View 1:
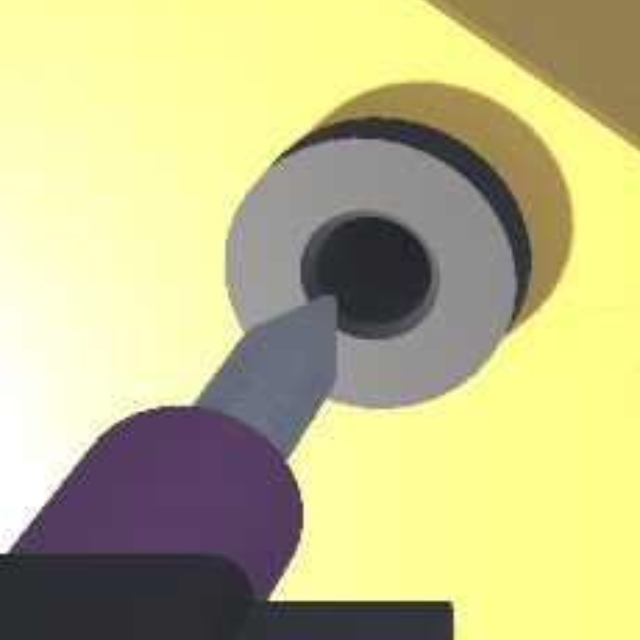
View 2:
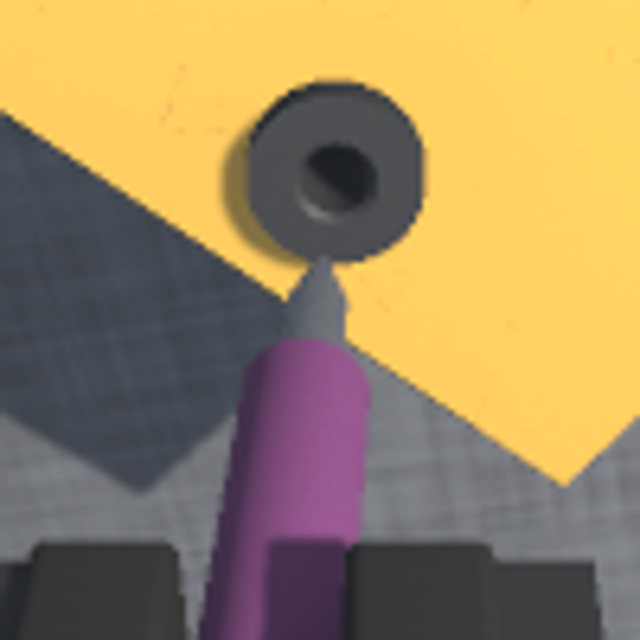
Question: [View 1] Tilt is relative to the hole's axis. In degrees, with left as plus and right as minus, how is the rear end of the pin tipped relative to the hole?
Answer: -2°
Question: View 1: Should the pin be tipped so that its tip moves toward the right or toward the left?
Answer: Its tip should move toward the right.
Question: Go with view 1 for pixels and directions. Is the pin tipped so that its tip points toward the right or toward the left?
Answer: Its tip points toward the left.
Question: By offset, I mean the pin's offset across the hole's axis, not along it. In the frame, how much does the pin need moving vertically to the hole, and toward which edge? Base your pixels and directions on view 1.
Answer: 2.2 mm, toward the bottom edge
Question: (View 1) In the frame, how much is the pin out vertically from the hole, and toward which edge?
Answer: 2.2 mm, toward the top edge
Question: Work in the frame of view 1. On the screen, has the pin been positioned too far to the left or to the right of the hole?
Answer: It has been positioned too far to the right.
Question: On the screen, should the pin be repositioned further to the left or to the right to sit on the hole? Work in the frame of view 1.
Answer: It should be repositioned further to the left.
